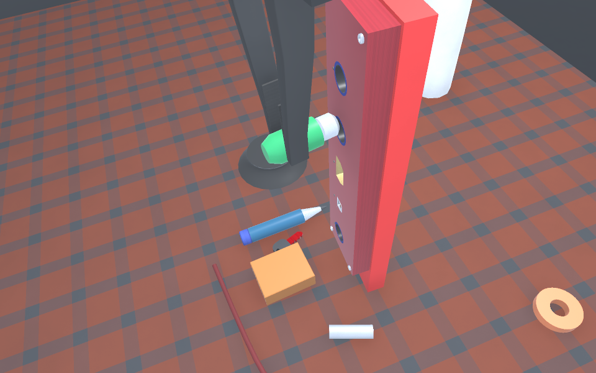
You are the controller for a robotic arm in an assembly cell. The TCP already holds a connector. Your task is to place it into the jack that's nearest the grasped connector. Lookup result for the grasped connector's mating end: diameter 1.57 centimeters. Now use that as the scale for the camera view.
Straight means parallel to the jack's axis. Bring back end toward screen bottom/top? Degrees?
Toward screen top, 8°
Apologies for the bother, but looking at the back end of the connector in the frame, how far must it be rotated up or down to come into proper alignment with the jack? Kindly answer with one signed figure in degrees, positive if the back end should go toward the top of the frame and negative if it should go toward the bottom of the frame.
+8°
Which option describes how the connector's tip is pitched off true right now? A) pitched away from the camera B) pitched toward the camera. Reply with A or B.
A
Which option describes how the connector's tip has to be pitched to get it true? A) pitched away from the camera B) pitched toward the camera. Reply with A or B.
B
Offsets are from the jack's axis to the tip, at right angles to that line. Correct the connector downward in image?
Yes
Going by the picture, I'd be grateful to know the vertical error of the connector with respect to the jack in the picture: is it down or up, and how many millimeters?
Up, 5.9 mm
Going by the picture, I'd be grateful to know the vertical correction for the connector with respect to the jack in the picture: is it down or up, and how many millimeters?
Down, 5.9 mm
